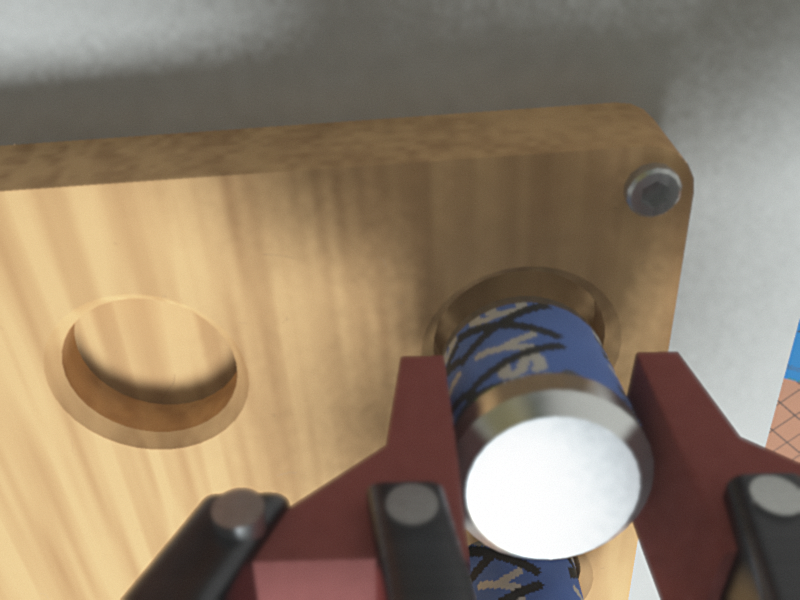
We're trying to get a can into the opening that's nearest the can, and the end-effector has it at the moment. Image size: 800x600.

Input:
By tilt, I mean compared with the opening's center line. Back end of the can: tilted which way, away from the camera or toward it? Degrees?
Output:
Toward the camera, 11°
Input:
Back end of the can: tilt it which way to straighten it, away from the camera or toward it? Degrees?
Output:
Away from the camera, 11°
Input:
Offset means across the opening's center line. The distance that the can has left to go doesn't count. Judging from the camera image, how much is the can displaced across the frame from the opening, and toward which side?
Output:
1 mm toward the left
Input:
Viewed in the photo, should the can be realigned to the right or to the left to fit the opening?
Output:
Right
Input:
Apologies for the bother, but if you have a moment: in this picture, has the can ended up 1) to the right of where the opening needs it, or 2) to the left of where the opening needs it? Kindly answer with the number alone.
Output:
2
